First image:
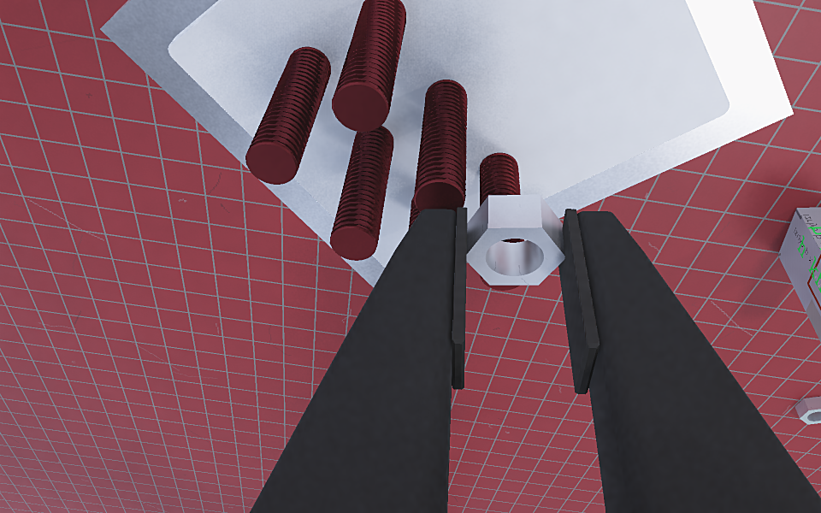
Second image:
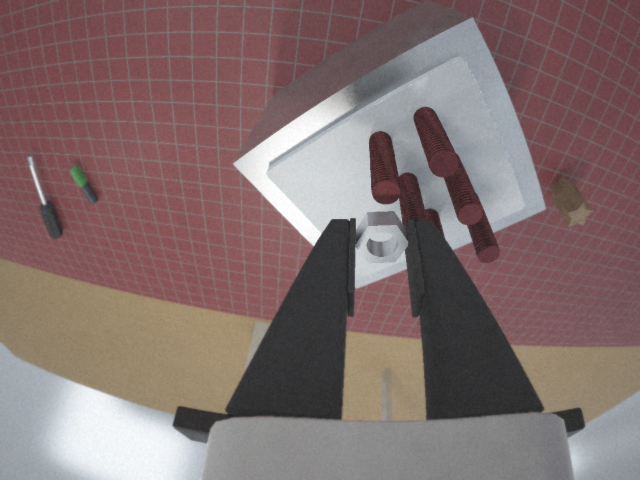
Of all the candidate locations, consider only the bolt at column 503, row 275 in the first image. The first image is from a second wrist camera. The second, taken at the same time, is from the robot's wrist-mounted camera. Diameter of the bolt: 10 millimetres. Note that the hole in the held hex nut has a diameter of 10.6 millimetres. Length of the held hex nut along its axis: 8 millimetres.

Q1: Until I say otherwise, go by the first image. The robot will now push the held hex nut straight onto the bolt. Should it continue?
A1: No. Tilt the held hex nut's back end 5 degrees toward the viewer, pivoting on its leading end. Shift the held hex nut 2.6 mm to the left and 15.0 mm away from the viewer. Then slide it straight on.
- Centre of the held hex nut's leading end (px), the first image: (513, 224)
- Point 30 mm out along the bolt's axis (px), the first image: (508, 398)
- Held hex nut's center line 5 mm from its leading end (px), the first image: (514, 243)
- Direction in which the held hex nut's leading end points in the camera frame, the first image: [0.09, -0.76, 0.65]
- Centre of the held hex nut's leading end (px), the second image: (380, 229)
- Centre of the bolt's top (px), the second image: (386, 193)
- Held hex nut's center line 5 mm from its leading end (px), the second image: (381, 238)
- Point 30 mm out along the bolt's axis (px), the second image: (392, 260)
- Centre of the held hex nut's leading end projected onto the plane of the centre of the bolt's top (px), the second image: (380, 228)
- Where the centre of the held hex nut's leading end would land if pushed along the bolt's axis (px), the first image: (513, 221)
